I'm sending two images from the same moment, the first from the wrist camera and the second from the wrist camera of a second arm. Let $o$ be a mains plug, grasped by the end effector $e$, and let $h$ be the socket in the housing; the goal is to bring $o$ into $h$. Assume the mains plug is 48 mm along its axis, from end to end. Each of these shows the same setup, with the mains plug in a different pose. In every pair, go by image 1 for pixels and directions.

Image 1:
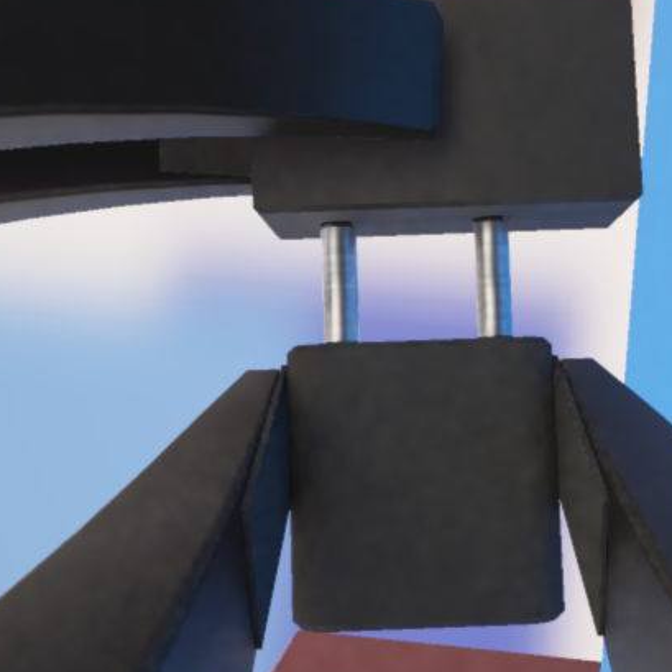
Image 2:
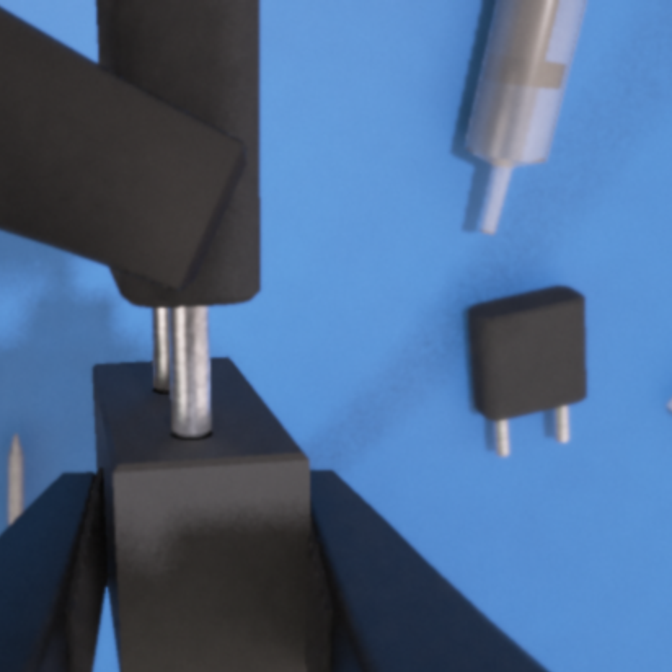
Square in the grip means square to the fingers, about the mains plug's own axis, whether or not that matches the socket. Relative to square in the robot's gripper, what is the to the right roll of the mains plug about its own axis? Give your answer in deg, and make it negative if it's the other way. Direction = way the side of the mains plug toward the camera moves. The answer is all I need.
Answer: 0
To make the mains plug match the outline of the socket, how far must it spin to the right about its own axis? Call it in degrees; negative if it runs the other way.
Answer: 0
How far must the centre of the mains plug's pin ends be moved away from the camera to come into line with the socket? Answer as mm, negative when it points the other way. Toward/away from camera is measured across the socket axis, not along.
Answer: 0
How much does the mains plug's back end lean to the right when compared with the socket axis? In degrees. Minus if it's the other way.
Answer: 0
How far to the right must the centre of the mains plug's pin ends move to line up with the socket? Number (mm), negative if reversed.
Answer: 0
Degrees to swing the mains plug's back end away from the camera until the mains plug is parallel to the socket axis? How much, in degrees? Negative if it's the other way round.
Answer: 0
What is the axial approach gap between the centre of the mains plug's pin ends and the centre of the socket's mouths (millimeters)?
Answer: 0

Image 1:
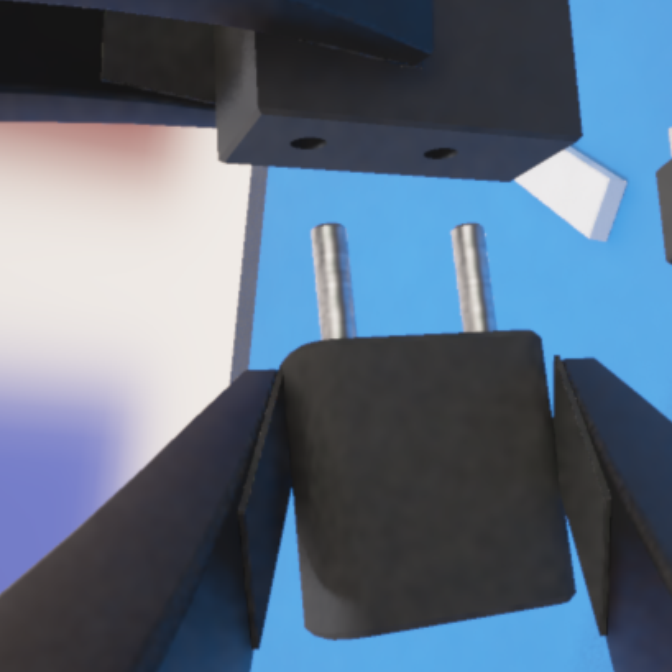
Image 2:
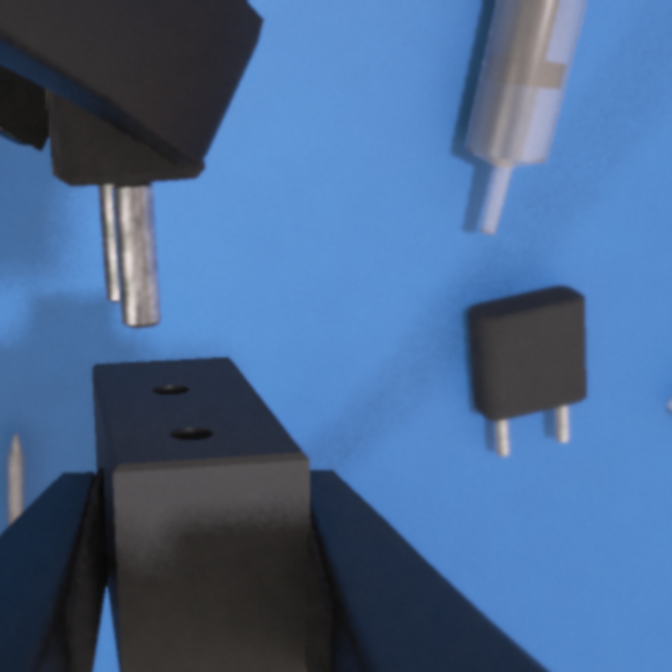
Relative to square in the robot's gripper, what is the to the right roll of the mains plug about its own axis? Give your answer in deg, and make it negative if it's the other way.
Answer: +23
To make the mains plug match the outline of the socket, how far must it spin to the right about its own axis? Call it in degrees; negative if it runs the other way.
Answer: +2
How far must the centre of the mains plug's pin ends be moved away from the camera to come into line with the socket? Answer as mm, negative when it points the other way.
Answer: +5
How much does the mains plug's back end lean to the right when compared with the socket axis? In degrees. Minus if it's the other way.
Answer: +2
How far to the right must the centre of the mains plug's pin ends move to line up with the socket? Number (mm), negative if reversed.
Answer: -2
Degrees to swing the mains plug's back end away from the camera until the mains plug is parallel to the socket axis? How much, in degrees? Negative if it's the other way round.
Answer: +1
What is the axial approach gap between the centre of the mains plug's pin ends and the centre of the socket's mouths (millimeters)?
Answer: 12
